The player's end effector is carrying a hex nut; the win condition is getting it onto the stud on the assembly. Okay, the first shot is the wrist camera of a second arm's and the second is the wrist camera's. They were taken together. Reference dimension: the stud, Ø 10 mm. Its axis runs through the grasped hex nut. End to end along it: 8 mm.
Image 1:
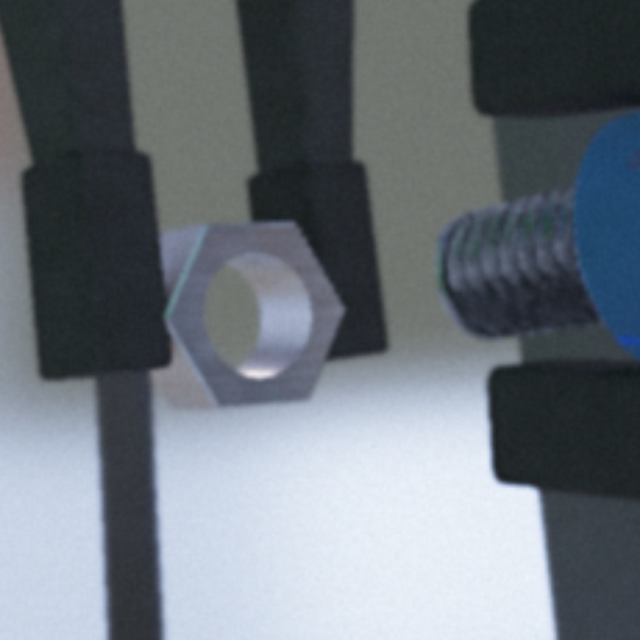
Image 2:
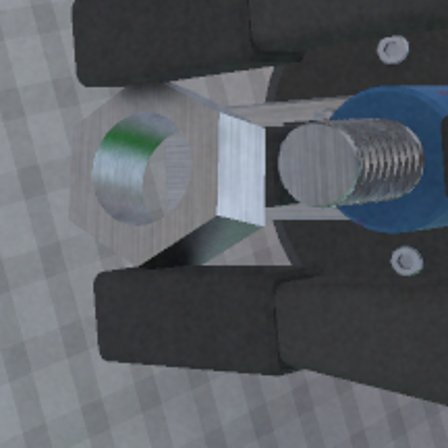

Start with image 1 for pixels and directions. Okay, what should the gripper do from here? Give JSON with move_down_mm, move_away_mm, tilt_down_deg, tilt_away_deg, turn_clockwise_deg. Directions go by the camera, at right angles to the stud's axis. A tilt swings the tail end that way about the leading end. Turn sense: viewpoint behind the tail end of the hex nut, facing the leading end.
{"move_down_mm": 0.4, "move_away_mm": 0.8, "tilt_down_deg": 3, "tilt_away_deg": -11, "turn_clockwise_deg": 0}
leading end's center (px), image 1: (258, 314)
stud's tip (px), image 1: (475, 276)
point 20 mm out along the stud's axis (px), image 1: (295, 311)
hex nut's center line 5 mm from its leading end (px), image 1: (230, 317)
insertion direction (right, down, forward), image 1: [0.60, -0.19, -0.78]
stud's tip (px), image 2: (316, 164)
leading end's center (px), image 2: (189, 182)
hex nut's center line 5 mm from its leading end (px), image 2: (161, 174)
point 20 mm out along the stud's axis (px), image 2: (209, 172)
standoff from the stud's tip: 23.8 mm
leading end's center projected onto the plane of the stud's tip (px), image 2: (319, 171)
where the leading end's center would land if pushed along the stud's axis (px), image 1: (467, 273)
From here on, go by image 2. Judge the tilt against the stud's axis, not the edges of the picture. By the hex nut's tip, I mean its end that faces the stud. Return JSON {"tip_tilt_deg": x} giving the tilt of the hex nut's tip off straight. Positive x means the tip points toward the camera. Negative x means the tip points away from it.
{"tip_tilt_deg": -4}
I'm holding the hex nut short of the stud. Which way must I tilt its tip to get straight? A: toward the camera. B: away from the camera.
A
